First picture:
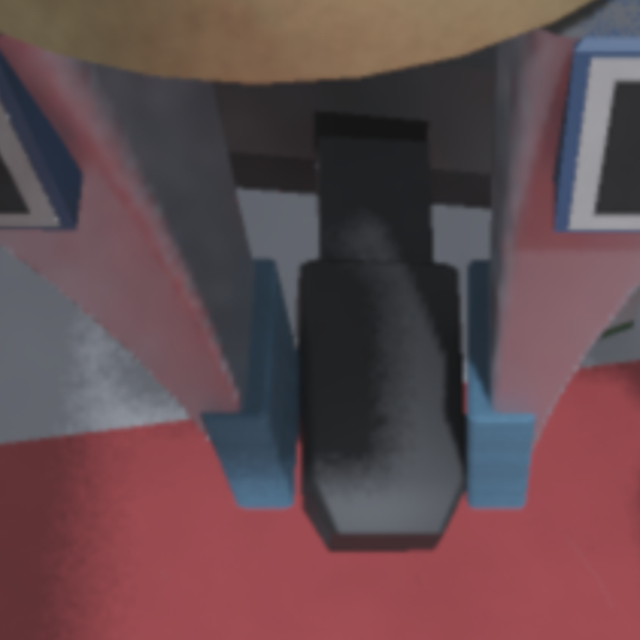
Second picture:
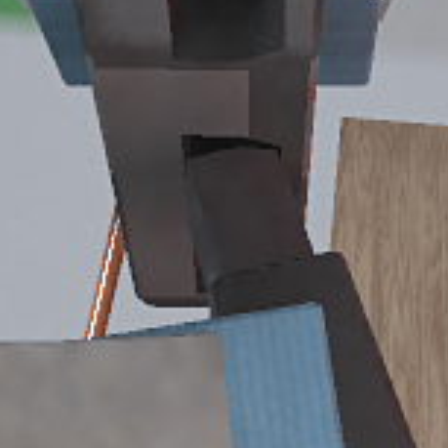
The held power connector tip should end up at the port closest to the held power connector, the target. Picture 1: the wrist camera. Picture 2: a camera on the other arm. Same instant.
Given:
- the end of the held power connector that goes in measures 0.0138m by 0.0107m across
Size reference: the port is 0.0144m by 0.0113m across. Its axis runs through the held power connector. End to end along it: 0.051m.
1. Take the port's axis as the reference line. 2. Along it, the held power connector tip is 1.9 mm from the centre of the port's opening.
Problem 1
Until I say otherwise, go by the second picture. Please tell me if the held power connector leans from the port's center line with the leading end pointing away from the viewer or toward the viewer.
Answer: Away
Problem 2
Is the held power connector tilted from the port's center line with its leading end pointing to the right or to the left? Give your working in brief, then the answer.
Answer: Leading end at (230, 182)
10 mm back along its center line: (254, 252)
If it were straight, that would be at (228, 258)
The difference has a component of 24.9 px to the right
At about 8.83 px/mm, that's 24.9 / 8.83 = 2.8 mm
Its back end leans asin(2.8 / 10) = 16° that way, so its leading end points to the left
=> Left
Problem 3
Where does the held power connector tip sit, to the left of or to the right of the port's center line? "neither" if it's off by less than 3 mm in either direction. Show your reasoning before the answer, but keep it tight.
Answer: Leading end at (230, 182), port at (232, 168)
Gap along the axis ≈ 1.9 mm
Pushed straight in, it lands at (231, 168)
Its miss has a component of 1.1 px to the left
Scale that way ≈ 8.47 px/mm
Offset = 1.1 / 8.47 = 0.1 mm
=> neither
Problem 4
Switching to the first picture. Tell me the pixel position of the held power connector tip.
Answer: (370, 161)
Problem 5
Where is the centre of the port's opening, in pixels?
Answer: (370, 151)
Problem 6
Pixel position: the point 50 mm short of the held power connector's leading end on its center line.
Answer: (384, 535)
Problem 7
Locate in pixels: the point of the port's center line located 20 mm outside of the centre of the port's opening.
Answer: (366, 268)
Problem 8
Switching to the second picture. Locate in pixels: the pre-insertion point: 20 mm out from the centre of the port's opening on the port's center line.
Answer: (228, 324)
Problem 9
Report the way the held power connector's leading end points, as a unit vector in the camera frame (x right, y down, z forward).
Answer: [-0.29, -0.81, 0.51]
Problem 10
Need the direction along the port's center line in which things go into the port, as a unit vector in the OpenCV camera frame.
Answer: [-0.01, -0.88, 0.47]
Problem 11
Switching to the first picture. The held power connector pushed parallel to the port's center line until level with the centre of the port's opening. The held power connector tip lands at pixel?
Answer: (370, 150)
